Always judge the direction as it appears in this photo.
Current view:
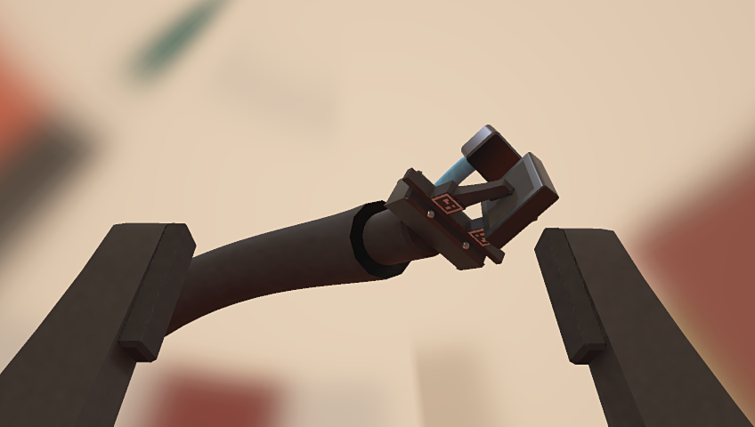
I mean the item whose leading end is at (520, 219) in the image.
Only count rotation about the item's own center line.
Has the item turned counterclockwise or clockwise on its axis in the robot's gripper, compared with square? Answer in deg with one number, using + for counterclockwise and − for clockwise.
7
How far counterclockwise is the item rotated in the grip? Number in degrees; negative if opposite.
7
